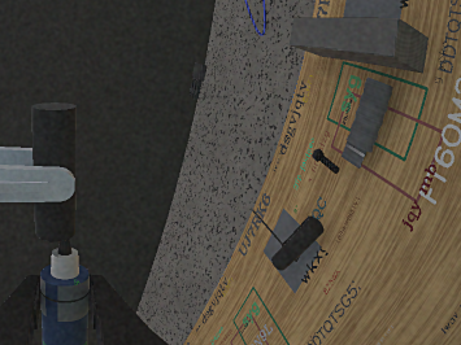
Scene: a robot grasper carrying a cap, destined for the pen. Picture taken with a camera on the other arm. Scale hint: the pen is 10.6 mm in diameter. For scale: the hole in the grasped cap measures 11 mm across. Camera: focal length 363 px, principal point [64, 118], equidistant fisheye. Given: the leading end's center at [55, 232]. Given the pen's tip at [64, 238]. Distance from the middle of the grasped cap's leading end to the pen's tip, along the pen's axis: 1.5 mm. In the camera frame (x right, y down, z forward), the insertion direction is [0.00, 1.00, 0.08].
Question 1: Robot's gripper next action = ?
Tilt the cap's back end 6.7° away from the viewer, pivoting on its leading end. Shift the cap 3 mm to the right and 2 mm toward the viewer. Then guide it straight on.
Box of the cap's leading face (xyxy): [35, 223, 75, 242]
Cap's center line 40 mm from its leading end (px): [54, 125]
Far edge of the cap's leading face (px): [55, 222]
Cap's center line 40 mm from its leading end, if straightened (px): [54, 123]
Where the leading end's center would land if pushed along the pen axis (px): [55, 235]
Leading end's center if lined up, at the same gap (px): [64, 234]
